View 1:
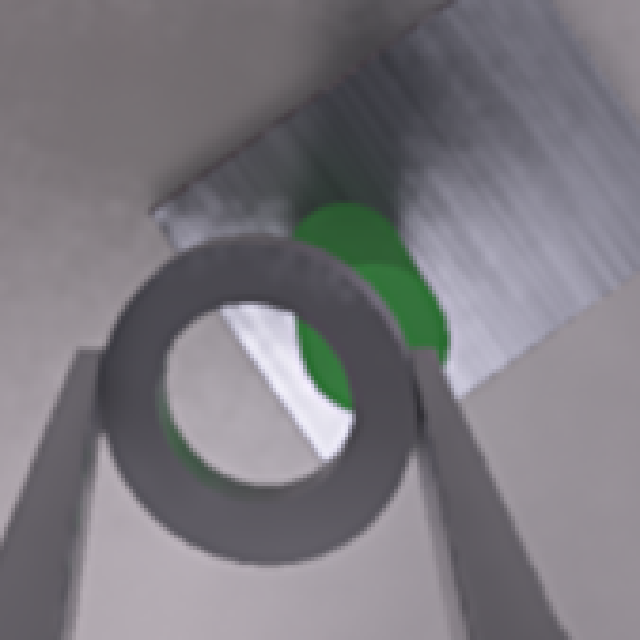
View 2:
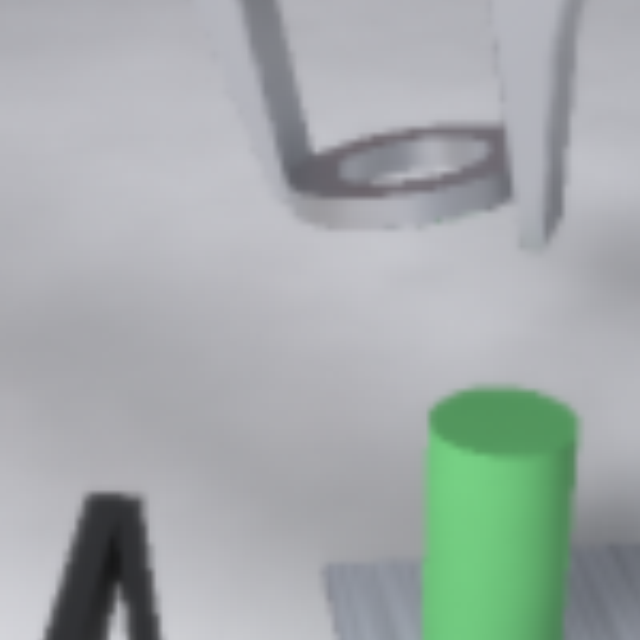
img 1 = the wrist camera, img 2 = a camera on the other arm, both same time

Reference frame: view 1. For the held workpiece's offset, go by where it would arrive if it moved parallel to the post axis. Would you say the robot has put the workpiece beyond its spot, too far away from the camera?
No

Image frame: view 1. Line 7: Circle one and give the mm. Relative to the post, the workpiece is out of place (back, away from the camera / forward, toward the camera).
Forward, toward the camera, 8.6 mm

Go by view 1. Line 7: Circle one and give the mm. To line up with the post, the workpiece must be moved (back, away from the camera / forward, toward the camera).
Back, away from the camera, 8.6 mm

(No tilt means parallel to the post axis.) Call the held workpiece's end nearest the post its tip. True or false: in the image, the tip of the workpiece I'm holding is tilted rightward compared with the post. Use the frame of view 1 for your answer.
True

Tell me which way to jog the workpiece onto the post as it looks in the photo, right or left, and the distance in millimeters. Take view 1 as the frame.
Right, 16.4 millimeters

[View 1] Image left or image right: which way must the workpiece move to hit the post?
Image right

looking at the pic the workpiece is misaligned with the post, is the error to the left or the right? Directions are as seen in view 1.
to the left
